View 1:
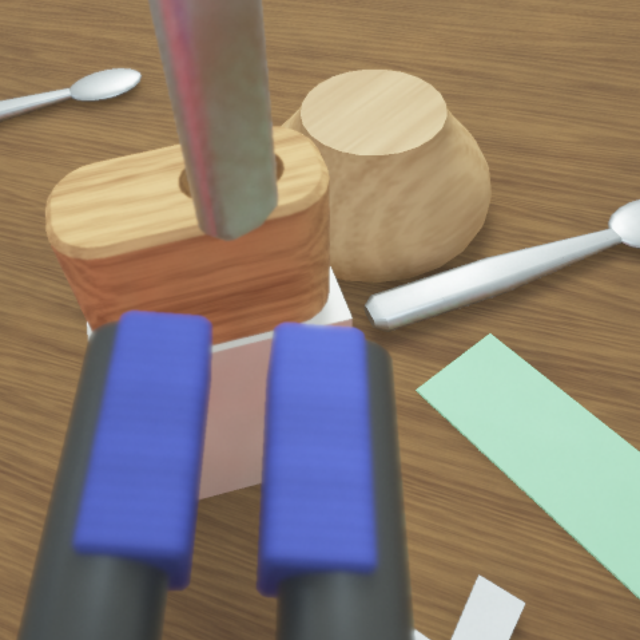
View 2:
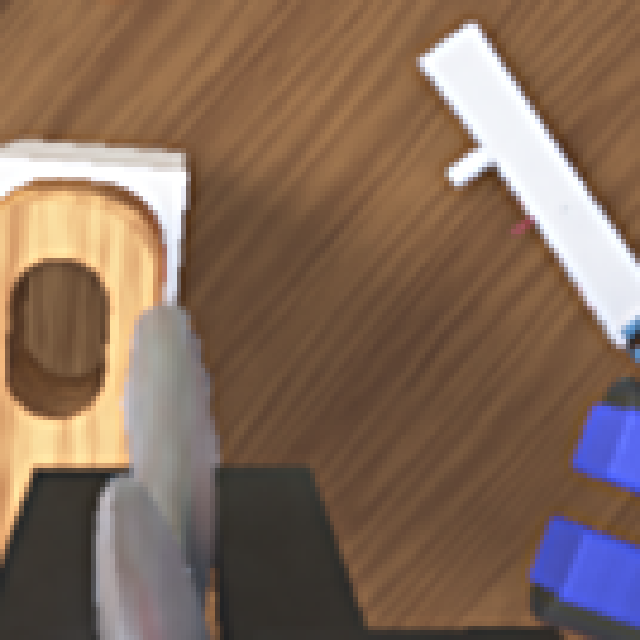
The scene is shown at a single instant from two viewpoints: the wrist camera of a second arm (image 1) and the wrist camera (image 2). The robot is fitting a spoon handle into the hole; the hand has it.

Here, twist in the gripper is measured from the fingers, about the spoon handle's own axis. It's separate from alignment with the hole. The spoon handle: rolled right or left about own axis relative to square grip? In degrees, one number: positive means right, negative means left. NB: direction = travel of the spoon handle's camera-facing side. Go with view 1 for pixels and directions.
15
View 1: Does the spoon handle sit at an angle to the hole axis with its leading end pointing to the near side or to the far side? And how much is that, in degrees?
0°
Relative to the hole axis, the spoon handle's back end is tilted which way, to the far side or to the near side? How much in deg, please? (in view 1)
0°
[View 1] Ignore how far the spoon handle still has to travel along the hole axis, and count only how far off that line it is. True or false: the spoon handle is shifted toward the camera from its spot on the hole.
True
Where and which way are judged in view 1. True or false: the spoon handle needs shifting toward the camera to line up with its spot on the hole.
False
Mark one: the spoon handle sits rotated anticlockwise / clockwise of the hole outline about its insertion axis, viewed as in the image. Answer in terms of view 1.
anticlockwise
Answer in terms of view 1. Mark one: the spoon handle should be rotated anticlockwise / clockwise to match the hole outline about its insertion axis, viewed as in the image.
clockwise
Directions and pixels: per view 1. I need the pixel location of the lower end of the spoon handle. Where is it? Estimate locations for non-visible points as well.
(240, 225)
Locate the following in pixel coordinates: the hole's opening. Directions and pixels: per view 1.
(231, 173)
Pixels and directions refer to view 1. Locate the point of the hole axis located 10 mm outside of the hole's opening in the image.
(225, 135)
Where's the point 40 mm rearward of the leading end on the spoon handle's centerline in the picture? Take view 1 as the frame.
(211, 34)
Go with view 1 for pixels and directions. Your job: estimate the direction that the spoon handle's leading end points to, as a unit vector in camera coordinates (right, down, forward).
[0.09, 0.65, 0.76]
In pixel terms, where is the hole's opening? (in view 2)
(57, 339)
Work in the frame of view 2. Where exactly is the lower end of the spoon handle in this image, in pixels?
(172, 358)
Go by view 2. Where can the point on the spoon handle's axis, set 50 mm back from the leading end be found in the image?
(172, 434)
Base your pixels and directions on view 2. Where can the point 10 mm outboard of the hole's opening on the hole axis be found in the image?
(51, 350)
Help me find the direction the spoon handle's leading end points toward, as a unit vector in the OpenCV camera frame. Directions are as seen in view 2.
[0.00, -0.21, 0.98]
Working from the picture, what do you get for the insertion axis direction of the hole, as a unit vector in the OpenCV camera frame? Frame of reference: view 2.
[0.00, -0.21, 0.98]
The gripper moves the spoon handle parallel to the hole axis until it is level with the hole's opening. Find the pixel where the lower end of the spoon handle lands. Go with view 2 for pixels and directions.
(172, 358)
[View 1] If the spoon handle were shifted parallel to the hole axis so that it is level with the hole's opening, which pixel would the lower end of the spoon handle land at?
(240, 226)
